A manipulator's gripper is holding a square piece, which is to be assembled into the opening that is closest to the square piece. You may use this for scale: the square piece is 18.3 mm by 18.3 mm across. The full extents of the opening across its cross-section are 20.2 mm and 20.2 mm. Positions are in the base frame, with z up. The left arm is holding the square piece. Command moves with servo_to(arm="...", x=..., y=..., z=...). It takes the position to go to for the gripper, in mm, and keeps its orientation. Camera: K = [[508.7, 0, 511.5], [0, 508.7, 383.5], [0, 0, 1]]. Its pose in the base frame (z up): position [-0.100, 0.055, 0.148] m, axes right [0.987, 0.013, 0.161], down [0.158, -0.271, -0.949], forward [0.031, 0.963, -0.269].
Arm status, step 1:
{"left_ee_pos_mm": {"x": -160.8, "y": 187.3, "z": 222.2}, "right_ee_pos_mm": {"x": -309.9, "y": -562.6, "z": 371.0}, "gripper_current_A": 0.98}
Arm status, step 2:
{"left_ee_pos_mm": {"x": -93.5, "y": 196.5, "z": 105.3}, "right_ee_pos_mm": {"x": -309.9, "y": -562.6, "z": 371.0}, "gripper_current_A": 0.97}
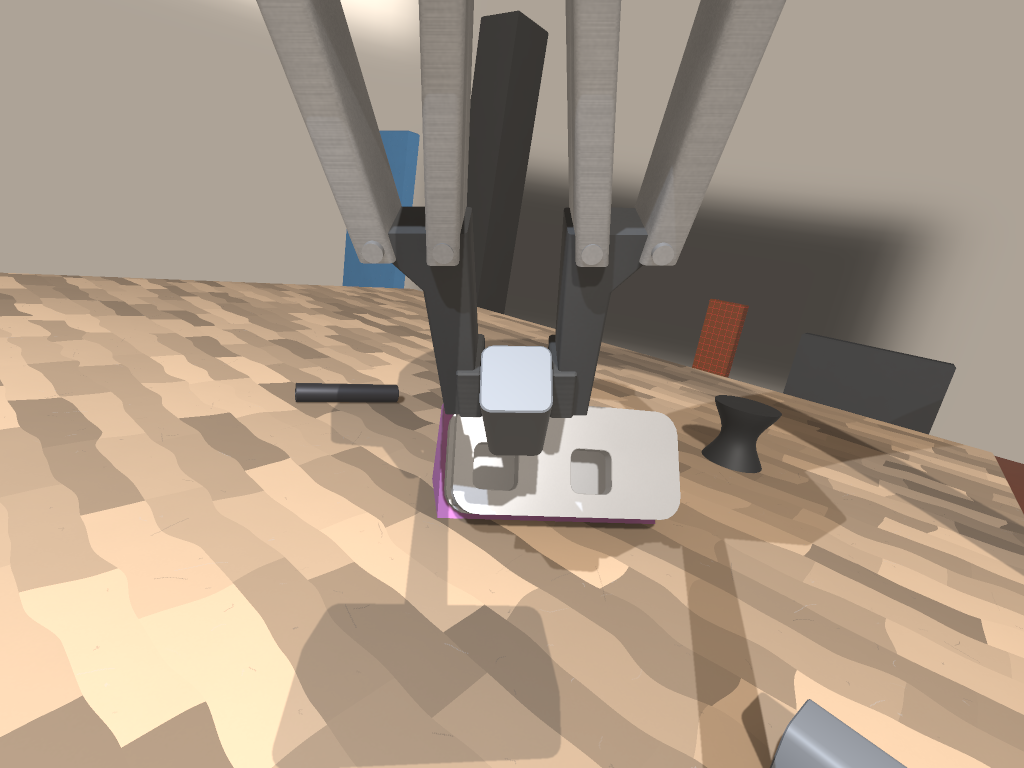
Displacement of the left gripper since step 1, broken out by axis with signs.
{"x": 67.3, "y": 9.2, "z": -116.9}
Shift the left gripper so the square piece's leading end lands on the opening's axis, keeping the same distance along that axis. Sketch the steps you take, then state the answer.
Now at {"x": -93.5, "y": 196.5, "z": 105.3}
Move by {"x": 7.4, "y": -2.4, "z": -6.7}
x: -93.5 + 7.4 = -86.1
y: 196.5 - 2.4 = 194.1
z: 105.3 - 6.7 = 98.6
Answer: servo_to(arm="left", x=-86.1, y=194.1, z=98.6)
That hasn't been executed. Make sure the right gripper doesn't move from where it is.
servo_to(arm="right", x=-309.9, y=-562.6, z=371.0)
